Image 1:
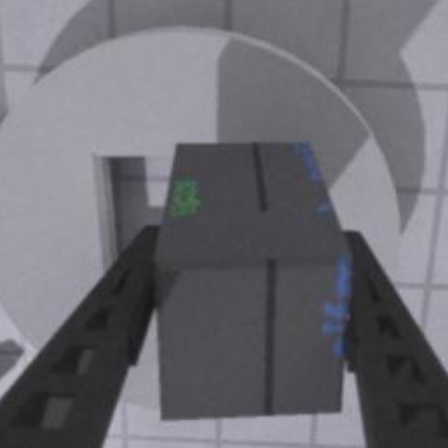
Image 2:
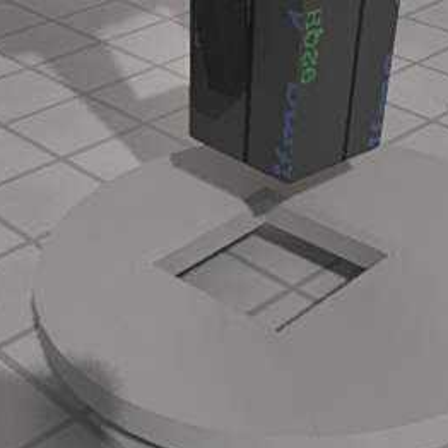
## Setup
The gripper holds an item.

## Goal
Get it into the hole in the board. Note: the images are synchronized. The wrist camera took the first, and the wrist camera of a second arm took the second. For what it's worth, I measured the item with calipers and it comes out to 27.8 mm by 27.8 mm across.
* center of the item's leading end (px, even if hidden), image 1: (242, 200)
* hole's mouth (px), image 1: (174, 223)
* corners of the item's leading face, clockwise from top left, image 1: (181, 145), (304, 144), (300, 251), (184, 254)
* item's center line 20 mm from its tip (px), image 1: (246, 249)
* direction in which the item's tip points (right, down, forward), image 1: [-0.08, -0.30, 0.95]
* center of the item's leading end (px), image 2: (284, 145)
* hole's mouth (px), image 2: (270, 252)
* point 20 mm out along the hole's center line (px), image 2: (269, 158)
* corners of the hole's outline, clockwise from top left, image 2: (150, 256), (265, 192), (389, 247), (277, 324)
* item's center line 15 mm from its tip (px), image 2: (290, 71)
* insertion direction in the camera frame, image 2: [0.01, 0.74, 0.67]
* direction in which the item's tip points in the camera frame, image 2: [-0.07, 0.77, 0.63]
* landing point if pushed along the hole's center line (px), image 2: (285, 198)
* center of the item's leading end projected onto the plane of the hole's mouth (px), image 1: (246, 177)
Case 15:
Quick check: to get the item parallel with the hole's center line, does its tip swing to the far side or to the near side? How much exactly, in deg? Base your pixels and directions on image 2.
far side, 3°
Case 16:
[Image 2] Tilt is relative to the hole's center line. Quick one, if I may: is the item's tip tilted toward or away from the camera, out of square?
Toward
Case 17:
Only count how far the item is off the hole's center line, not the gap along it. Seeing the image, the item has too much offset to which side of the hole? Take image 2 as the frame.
The right
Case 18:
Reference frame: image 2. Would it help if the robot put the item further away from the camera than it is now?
No
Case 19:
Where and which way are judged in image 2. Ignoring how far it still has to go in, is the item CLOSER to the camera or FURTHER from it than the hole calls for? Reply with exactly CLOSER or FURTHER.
FURTHER
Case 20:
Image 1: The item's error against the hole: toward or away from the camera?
Toward
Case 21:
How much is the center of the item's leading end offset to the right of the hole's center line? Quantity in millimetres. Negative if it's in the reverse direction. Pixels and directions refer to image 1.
14
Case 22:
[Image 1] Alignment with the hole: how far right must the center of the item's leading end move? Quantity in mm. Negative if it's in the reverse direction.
-14
